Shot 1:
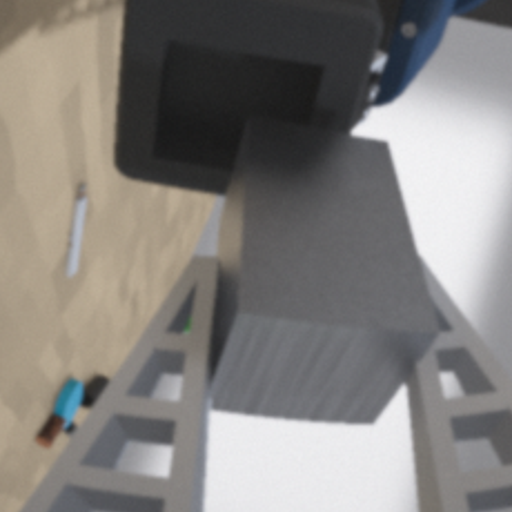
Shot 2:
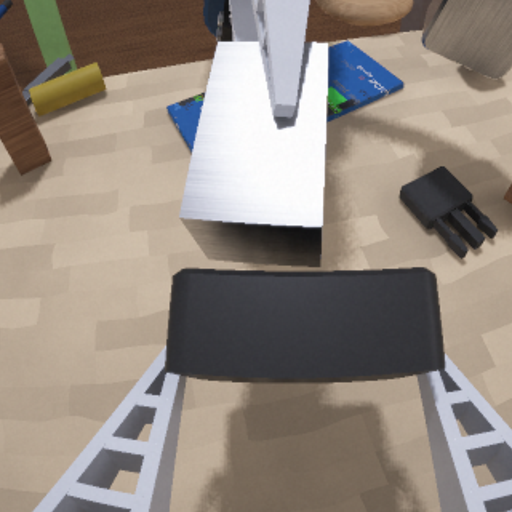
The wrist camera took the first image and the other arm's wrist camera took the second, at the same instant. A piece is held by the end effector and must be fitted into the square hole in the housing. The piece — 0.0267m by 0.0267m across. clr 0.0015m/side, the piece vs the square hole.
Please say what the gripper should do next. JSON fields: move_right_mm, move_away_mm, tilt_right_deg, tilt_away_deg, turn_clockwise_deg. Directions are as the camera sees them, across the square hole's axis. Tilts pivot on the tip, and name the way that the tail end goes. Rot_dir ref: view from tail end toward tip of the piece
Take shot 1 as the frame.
{"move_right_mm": -13.5, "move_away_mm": -10.2, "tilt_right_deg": -1, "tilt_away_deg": 4, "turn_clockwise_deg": -4}

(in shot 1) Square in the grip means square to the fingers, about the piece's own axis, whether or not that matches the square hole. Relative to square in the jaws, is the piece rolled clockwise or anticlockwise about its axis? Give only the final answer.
clockwise
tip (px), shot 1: (301, 182)
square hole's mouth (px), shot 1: (233, 115)
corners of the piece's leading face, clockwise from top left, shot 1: (248, 113), (388, 140), (346, 238), (219, 217)
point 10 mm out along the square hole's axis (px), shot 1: (229, 148)
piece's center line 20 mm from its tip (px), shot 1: (305, 255)
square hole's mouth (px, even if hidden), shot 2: (294, 296)
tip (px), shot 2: (257, 246)
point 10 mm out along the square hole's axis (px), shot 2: (294, 256)
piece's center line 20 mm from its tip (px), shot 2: (266, 163)
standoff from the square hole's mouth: 7.4 mm
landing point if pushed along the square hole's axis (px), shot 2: (256, 280)
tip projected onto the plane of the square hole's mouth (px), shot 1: (300, 157)

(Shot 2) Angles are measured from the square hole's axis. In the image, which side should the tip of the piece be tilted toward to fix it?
Right

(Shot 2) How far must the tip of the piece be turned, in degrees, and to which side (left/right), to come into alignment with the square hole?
4 degrees, right
